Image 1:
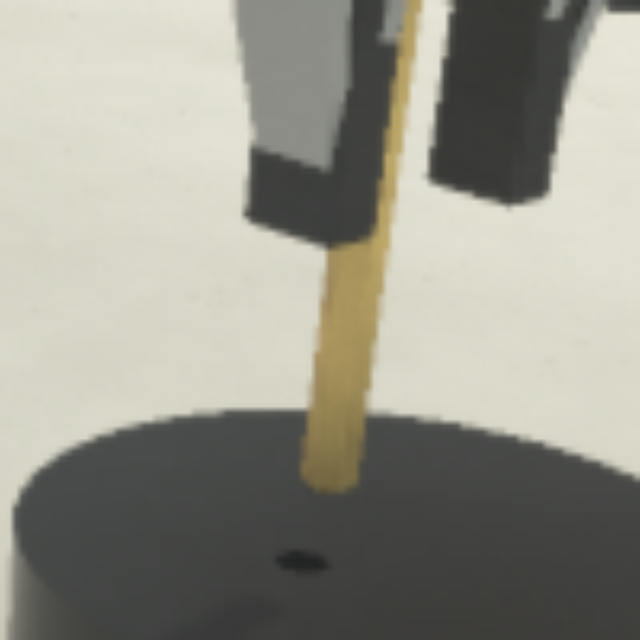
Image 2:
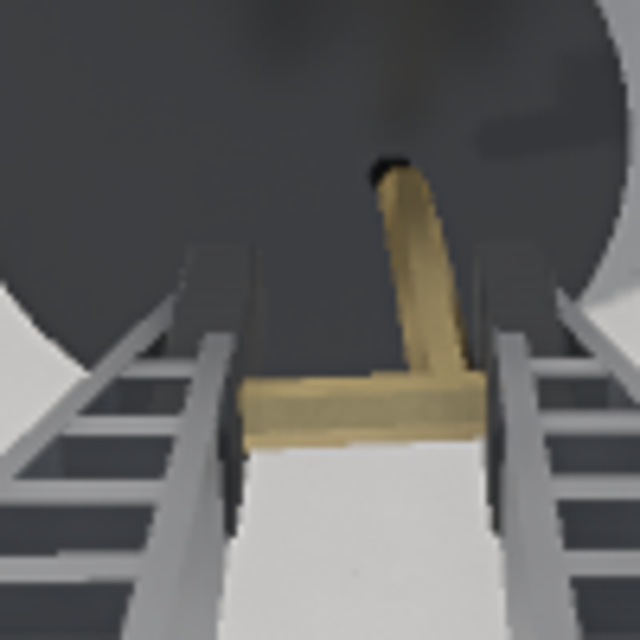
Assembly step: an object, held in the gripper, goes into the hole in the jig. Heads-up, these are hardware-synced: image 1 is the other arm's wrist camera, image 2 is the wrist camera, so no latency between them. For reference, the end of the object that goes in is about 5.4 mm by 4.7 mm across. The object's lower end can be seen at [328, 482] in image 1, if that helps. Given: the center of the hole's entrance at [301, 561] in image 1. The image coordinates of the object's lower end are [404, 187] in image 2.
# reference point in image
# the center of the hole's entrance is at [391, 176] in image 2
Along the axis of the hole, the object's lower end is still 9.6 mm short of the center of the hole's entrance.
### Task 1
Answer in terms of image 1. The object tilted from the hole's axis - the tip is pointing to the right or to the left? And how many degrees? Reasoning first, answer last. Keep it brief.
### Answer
Tip at [328, 482]
20 mm back along its center line: [354, 279]
If it were straight, that would be at [355, 272]
The difference has a component of 0.4 px to the left
At about 11.18 px/mm, that's 0.4 / 11.18 = 0.0 mm
Its tail end leans asin(0.0 / 20) = 0° that way
Answer: 0 degrees
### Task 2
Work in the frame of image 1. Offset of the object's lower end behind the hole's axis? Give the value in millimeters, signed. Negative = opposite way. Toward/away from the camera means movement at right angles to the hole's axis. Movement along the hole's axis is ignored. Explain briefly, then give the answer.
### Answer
Image 1: tip at [328, 482], hole at [301, 561]
Image 2: tip at [404, 187], hole at [391, 176]
Let g be the gap along the axis, d the offset away from image 1's camera, and s the offset to the right in image 1
s ≈ 1.6 mm
In image 1 it looks 7.7 mm out along the axis: 0.92 g + 0.39 d = 7.7
In image 2 it looks 1.3 mm across the axis (right is positive): -0.78 d - 0.62 s = 1.3
Solving: g = 9.6 mm, d = -2.9 mm
Answer: -2.9
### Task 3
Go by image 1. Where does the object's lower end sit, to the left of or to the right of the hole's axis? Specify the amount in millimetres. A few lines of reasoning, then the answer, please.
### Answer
Tip at [328, 482], hole at [301, 561]
Gap along the axis ≈ 9.6 mm
Pushed straight in, it lands at [316, 575]
Its miss has a component of 16.2 px to the right
Scale that way ≈ 10.27 px/mm
Offset = 16.2 / 10.27 = 1.6 mm
Answer: Right, 1.6 mm
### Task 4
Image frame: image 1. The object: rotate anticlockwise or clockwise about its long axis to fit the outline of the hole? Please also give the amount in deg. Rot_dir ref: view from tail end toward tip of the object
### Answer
Hard to tell from this view: probably between 32 degrees clockwise and 1 degree anticlockwise. A closer look or another angle would help.
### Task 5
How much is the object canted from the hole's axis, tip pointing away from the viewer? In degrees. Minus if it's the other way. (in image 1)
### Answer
+5
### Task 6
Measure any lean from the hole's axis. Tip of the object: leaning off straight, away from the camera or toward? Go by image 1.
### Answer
Away
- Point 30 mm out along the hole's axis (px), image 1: [339, 256]
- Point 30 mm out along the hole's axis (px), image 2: [391, 307]
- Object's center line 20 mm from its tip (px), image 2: [420, 266]
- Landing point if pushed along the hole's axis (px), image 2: [403, 151]
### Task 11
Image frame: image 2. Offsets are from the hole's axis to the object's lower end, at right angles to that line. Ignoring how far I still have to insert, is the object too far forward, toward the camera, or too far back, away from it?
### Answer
It's too far forward.
